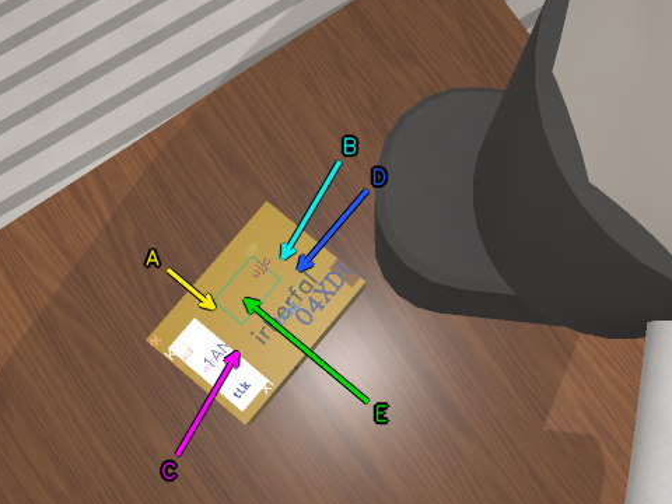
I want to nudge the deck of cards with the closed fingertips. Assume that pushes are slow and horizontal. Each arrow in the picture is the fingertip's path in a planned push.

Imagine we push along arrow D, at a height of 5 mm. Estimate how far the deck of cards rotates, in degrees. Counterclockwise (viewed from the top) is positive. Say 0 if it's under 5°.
0
